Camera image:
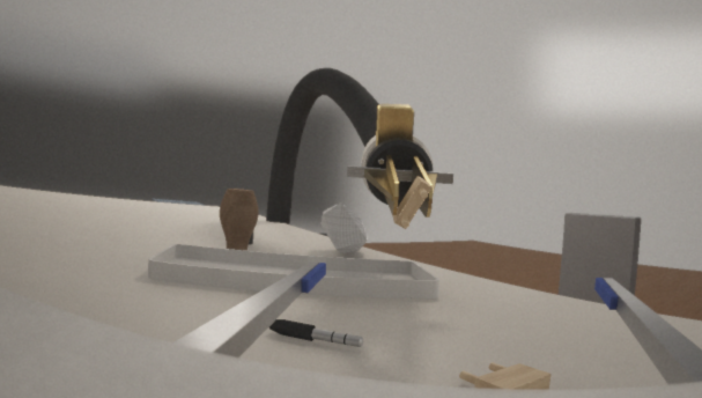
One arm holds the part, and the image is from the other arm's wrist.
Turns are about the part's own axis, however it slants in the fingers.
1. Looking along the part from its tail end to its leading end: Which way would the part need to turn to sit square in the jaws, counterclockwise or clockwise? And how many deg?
clockwise, 27°

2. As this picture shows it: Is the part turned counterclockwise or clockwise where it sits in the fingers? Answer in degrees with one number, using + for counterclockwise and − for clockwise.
-27

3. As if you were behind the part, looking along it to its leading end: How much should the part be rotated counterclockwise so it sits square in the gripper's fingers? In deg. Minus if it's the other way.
-27

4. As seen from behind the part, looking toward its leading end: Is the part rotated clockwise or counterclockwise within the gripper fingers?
counterclockwise
